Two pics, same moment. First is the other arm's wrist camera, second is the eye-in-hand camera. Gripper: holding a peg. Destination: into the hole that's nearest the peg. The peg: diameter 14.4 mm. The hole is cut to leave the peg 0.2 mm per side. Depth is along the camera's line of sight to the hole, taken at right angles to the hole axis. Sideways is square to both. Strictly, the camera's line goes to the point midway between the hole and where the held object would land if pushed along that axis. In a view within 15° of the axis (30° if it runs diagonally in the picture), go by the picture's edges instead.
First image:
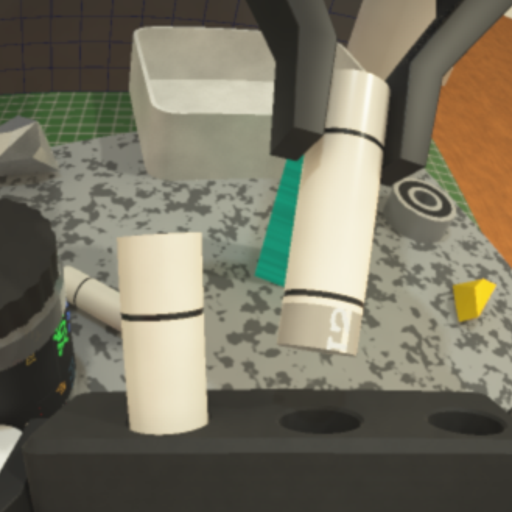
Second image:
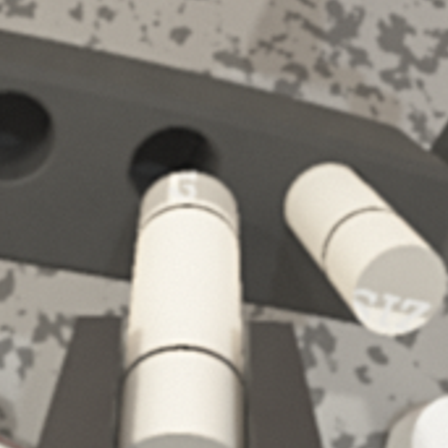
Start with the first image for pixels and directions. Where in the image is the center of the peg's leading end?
[316, 350]
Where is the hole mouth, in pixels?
[319, 418]
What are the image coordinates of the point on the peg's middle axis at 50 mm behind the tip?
[351, 99]
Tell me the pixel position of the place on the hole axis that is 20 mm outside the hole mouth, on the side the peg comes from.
[322, 307]
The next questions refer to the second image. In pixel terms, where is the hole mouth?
[175, 171]
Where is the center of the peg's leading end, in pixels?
[188, 213]
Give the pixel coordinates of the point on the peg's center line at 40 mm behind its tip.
[182, 396]
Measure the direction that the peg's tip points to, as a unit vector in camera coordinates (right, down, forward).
[0.01, -0.69, 0.72]
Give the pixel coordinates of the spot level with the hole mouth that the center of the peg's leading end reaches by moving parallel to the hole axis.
[175, 187]
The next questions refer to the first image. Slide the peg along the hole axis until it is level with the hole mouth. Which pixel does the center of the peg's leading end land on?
[315, 414]
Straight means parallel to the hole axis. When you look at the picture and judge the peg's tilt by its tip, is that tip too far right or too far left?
The tip is too far left.
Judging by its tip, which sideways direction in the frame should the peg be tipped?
Right
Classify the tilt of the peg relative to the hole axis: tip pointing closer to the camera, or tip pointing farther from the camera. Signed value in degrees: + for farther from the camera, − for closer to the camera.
-14.8
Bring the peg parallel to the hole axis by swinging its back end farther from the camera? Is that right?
No
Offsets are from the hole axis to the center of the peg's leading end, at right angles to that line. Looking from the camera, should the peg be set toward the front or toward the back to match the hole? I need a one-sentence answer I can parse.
It should be set toward the front.
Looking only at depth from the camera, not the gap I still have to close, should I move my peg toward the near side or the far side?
Toward the near side.
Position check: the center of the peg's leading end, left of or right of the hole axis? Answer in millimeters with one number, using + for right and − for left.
-1
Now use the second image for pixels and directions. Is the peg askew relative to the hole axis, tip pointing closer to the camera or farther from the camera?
Closer
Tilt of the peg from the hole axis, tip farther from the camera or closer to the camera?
Closer
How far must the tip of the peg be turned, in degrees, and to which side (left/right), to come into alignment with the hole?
15.6 degrees, left
